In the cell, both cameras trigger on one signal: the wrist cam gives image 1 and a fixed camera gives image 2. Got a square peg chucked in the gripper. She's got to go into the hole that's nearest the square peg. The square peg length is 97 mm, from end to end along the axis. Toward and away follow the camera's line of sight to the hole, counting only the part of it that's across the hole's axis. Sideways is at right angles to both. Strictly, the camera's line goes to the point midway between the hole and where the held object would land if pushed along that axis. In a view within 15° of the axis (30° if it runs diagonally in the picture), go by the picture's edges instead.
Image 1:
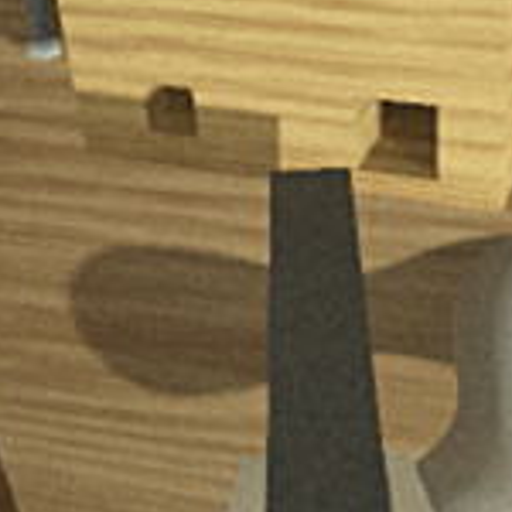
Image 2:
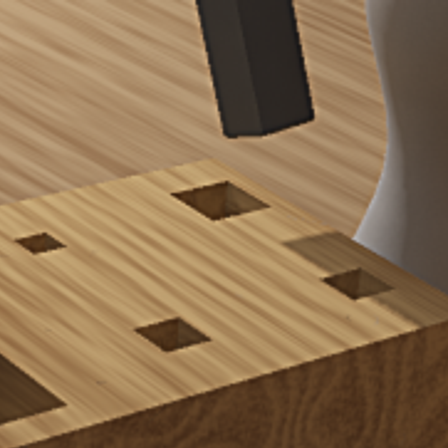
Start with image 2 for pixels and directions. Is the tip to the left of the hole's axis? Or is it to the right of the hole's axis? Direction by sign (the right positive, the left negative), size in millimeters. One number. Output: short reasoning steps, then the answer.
Tip at (269, 130), hole at (220, 200)
Gap along the axis ≈ 20.9 mm
Pushed straight in, it lands at (262, 214)
Its miss has a component of 43.2 px to the right
Scale that way ≈ 4.16 px/mm
Offset = 43.2 / 4.16 = 10.4 mm
Answer: 10.4
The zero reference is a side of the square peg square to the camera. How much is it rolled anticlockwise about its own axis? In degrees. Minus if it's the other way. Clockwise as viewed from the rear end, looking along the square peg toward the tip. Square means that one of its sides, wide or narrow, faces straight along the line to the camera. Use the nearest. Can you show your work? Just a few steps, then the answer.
Across its tip, its midline runs from (246, 137) to (293, 122)
Square to the camera, that would run from (240, 136) to (299, 123)
So it's rolled about 36° anticlockwise
Answer: 36
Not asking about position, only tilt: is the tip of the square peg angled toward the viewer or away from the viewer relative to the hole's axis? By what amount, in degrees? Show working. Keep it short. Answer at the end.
If it were straight, the square peg would be seen about 69° from end-on
It's seen about 83° from end-on
Its rear end leans 83 - 69 = 14° away from the viewer, so its tip points toward the viewer
Answer: Toward, 14°
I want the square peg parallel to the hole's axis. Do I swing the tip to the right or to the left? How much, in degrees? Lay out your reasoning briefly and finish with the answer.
Tip at (269, 130)
20 mm back along its center line: (252, 42)
If it were straight, that would be at (277, 45)
The difference has a component of 25.1 px to the left
At about 4.37 px/mm, that's 25.1 / 4.37 = 5.7 mm
Its rear end leans asin(5.7 / 20) = 17° that way, so its tip points to the right
Answer: Left, 17°
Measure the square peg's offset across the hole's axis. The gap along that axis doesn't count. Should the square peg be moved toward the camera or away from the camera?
away from the camera
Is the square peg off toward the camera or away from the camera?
toward the camera
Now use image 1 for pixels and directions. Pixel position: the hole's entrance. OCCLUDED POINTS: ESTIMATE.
(396, 138)
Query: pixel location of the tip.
(311, 201)
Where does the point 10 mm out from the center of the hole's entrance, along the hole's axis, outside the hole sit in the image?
(382, 163)
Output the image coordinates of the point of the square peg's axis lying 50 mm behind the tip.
(319, 350)
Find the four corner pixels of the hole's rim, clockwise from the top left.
(353, 95), (439, 104), (438, 180), (356, 169)
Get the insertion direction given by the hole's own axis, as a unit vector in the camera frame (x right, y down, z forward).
[0.38, -0.55, 0.74]
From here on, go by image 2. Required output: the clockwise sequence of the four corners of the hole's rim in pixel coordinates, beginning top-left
(169, 194), (227, 180), (271, 207), (212, 221)
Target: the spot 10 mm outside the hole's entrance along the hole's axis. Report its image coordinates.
(223, 161)
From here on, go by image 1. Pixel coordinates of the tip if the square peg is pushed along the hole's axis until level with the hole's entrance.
(345, 149)
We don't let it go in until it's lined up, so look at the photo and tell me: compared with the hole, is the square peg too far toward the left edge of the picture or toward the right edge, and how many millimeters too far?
Toward the left edge, 7.8 mm
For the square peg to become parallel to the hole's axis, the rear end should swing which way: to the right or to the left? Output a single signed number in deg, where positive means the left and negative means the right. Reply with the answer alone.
17
